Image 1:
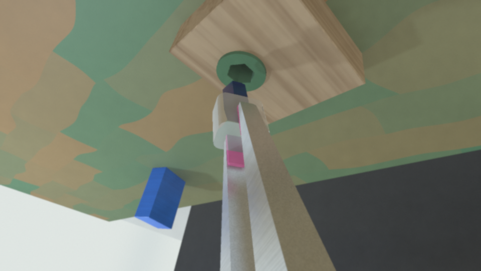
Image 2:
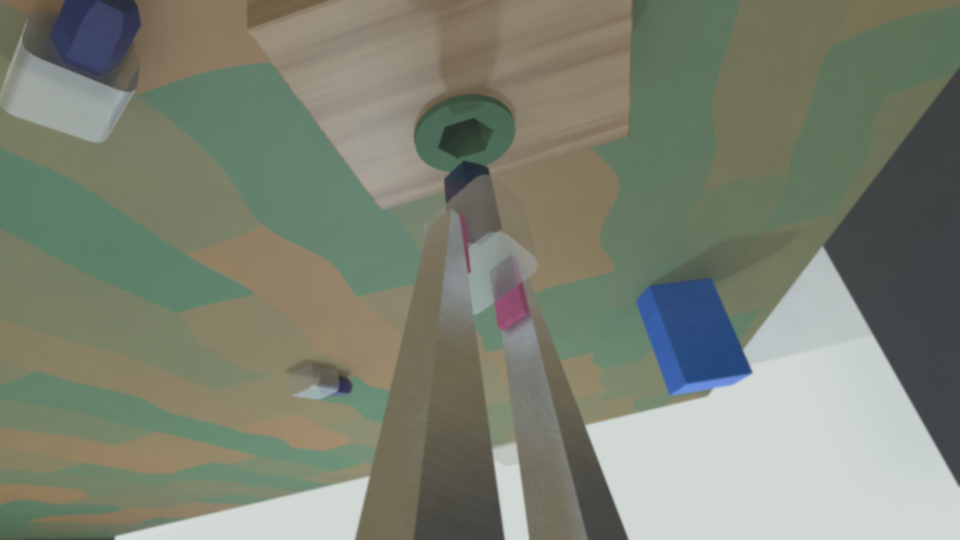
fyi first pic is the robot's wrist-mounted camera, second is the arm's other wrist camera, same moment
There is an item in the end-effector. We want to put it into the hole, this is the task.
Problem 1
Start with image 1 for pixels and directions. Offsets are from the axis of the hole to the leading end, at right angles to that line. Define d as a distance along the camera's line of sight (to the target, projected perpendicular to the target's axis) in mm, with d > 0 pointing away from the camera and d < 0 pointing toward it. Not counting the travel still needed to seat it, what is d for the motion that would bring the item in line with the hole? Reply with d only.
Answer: 0.7
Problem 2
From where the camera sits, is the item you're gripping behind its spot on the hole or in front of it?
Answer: In front
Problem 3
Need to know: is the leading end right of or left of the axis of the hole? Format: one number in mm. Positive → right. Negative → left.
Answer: -2.0
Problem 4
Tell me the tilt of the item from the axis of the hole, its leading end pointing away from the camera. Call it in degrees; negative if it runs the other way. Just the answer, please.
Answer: 17
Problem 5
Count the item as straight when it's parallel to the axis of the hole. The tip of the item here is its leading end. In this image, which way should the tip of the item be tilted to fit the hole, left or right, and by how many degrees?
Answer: Right, 11 degrees
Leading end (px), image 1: (234, 88)
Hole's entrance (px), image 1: (240, 74)
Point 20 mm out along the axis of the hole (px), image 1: (235, 95)
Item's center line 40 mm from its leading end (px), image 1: (240, 127)
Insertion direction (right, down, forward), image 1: [0.16, -0.82, 0.54]
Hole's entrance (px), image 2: (465, 139)
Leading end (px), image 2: (468, 175)
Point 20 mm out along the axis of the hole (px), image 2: (476, 186)
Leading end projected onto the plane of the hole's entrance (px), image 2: (460, 142)
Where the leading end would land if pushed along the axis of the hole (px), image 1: (238, 72)
